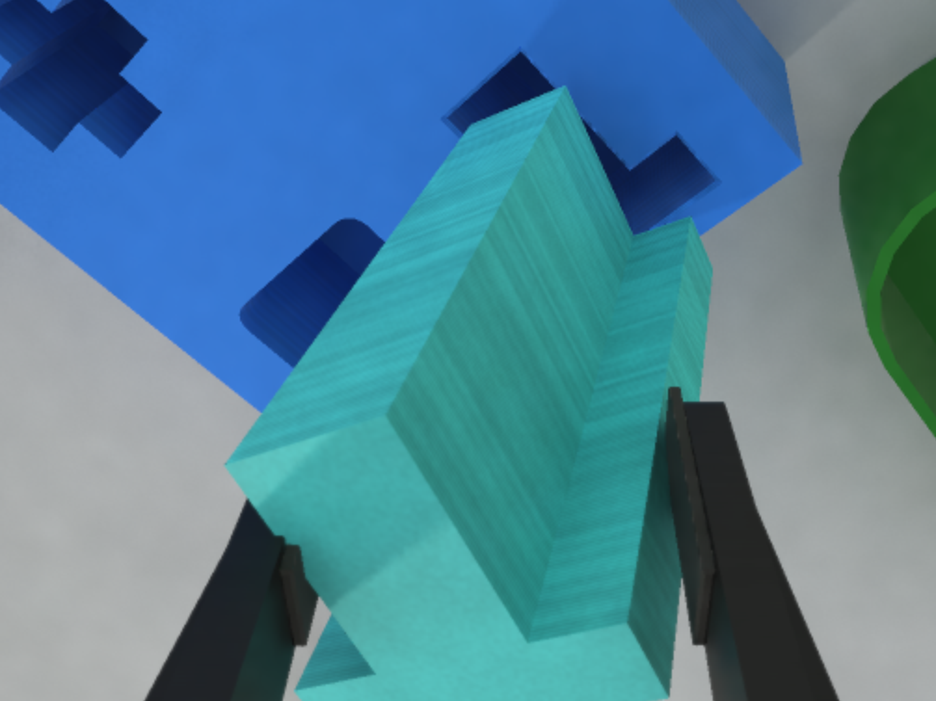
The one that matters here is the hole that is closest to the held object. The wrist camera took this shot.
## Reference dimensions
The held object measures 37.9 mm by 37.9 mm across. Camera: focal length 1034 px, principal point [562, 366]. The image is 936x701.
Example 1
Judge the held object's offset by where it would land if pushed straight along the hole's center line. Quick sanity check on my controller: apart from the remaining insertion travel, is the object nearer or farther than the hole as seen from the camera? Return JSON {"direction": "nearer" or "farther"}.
{"direction": "farther"}
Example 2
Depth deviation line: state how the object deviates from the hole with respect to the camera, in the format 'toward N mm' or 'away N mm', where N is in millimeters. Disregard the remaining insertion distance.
away 2 mm
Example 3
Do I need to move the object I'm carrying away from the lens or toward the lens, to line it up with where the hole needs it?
I need to move it toward the lens.
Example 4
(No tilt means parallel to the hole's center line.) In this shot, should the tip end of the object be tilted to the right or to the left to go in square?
It should be tilted to the left.
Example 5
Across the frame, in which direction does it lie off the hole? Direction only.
right
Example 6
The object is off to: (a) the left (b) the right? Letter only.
b
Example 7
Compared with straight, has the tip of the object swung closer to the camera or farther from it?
farther
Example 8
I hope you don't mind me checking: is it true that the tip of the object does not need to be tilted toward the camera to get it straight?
No
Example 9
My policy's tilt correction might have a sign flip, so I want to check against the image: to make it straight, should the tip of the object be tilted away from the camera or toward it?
The tip should be tilted toward the camera.
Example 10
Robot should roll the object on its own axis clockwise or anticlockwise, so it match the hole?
anticlockwise
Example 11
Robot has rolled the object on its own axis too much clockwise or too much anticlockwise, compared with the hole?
clockwise
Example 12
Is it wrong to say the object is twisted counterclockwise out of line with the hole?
Yes
